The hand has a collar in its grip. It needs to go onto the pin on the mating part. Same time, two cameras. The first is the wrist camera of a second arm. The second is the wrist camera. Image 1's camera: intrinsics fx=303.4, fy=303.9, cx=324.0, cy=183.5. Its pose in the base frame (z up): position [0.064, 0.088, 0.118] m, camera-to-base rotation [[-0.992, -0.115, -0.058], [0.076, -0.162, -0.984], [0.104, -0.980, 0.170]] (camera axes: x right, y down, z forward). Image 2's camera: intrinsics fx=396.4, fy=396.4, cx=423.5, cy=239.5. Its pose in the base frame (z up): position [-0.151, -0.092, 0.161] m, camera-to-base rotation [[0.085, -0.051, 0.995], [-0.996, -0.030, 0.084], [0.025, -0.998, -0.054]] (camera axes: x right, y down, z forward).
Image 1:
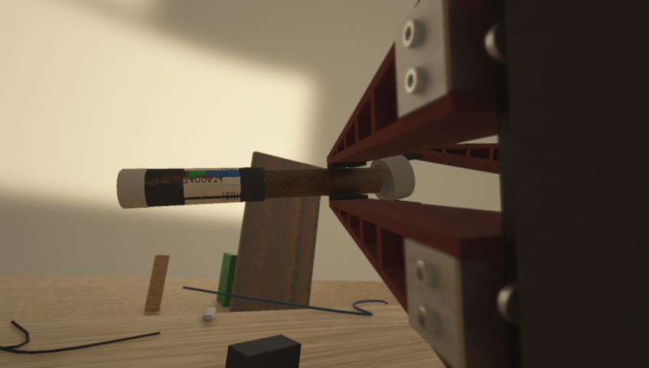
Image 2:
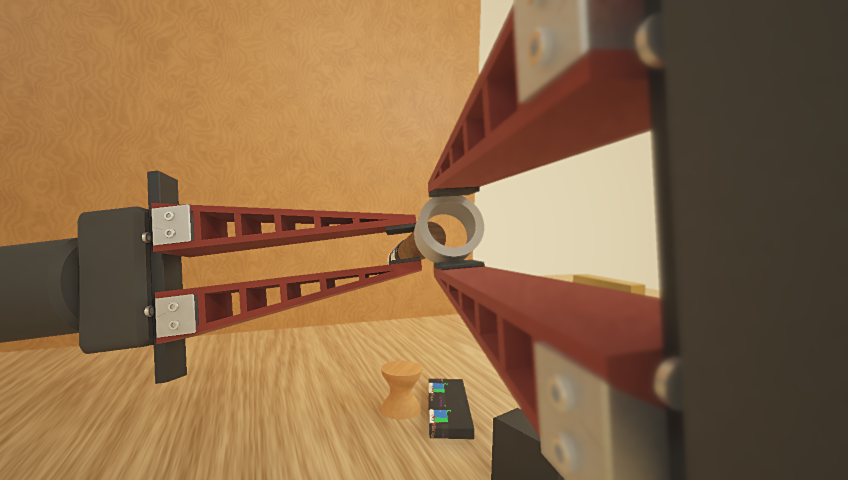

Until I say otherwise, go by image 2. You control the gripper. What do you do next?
Tilt the collar's rear end 11° toward the bottom of the picture, pivoting on its leading end. Shift the collar 5 mm to the left. Then guide it straight on.
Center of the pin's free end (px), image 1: (375, 180)
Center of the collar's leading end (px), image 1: (380, 180)
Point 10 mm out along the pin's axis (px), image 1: (391, 179)
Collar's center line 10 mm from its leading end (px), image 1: (395, 177)
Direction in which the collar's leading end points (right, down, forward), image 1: [-0.92, 0.22, -0.33]
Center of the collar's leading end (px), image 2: (444, 235)
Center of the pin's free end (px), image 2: (430, 237)
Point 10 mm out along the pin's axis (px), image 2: (434, 234)
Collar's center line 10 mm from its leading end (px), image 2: (449, 227)
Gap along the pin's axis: 6 mm
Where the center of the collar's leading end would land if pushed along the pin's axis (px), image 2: (441, 237)
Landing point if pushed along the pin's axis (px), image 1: (371, 181)
